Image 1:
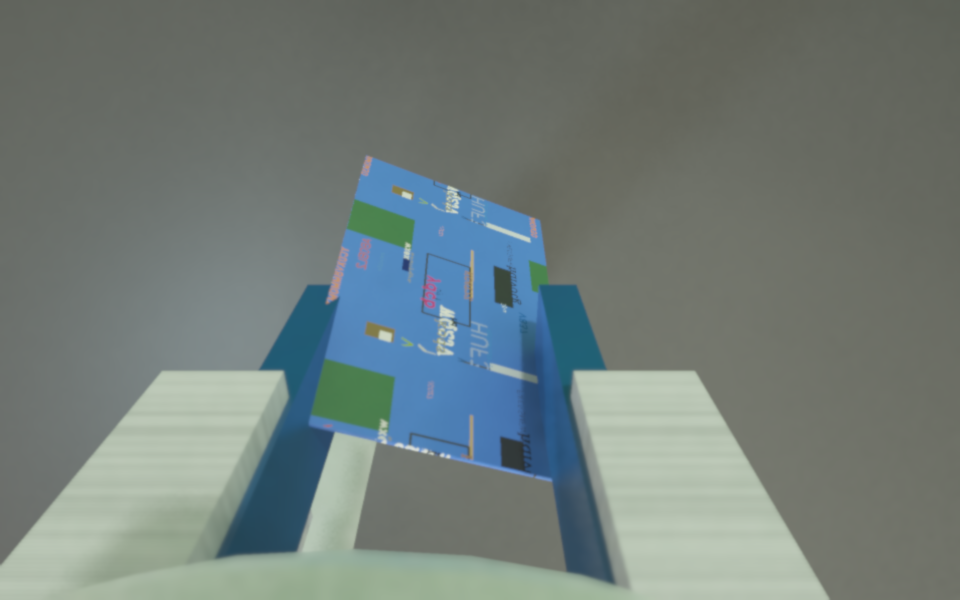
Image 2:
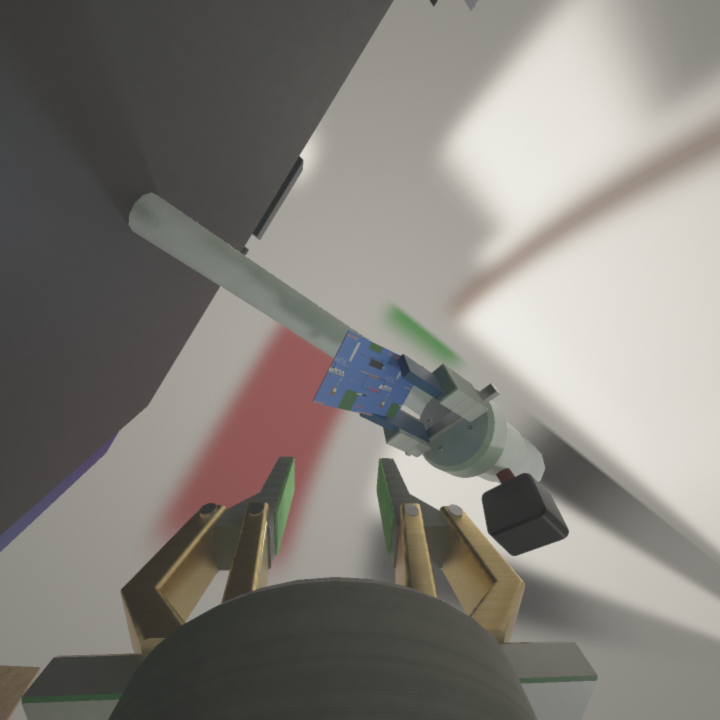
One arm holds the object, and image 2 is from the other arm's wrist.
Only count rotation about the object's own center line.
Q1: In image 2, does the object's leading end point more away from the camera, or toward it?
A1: toward

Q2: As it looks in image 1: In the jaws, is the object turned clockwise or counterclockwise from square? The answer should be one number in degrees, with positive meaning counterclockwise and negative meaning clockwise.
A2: -24

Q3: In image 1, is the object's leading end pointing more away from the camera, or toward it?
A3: away

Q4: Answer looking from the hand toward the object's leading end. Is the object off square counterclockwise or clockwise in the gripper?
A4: clockwise

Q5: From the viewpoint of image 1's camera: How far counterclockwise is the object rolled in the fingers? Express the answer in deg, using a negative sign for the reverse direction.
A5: -24
